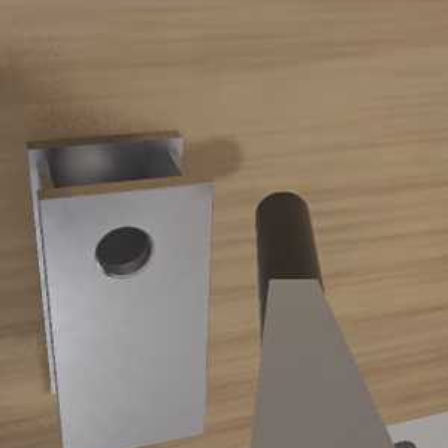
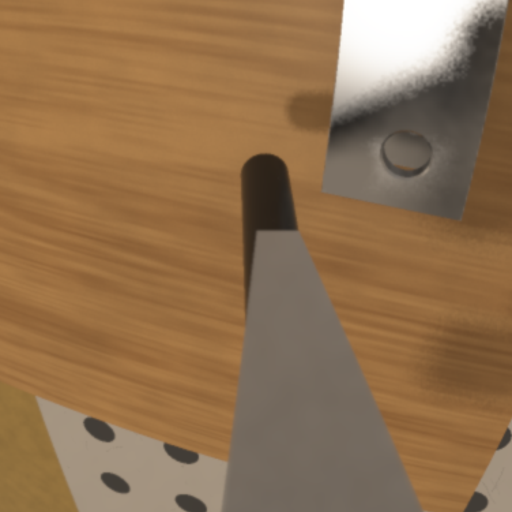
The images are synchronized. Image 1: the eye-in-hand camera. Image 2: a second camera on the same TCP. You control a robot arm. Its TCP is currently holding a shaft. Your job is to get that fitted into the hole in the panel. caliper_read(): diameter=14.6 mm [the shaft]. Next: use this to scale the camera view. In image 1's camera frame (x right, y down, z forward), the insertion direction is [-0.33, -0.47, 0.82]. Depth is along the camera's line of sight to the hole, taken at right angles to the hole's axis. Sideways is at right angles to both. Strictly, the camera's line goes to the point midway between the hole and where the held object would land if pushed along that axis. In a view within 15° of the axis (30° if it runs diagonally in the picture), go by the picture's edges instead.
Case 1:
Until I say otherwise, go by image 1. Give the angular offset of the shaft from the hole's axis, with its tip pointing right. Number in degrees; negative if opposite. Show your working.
Tip at [282, 216]
20 mm back along its center line: [286, 254]
If it were straight, that would be at [313, 254]
The difference has a component of 23.5 px left
At about 4.11 px/mm, that's 23.5 / 4.11 = 5.7 mm
Its tail end leans asin(5.7 / 20) = 17° that way, so its tip points right
Answer: 17
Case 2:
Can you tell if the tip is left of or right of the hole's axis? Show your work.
Tip at [282, 216], hole at [125, 253]
Gap along the axis ≈ 9.3 mm
Pushed straight in, it lands at [269, 200]
Its miss has a component of 151.3 px right
Scale that way ≈ 3.68 px/mm
Offset = 151.3 / 3.68 = 41.1 mm
Answer: Right
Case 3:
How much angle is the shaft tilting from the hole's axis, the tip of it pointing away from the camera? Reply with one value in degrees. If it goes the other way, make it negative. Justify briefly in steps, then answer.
If it were straight, the shaft would be seen about 37° from end-on
It's seen about 28° from end-on
Its tail end leans 37 - 28 = 9° toward the camera, so its tip points away from the camera
Answer: 9
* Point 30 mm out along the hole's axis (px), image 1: [150, 318]
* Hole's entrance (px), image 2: [406, 155]
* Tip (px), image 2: [264, 175]
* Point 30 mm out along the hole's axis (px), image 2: [397, 201]
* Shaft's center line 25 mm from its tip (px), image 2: [269, 218]
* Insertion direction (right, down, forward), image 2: [0.33, -0.43, 0.84]
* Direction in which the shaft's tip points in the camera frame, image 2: [0.00, -0.48, 0.88]
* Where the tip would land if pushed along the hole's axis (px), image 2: [272, 162]
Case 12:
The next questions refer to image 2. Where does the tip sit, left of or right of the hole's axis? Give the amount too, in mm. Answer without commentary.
Left, 36.6 mm
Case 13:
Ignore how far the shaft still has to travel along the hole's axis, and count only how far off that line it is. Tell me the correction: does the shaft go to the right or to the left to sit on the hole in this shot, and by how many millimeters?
To the right, 36.6 millimeters
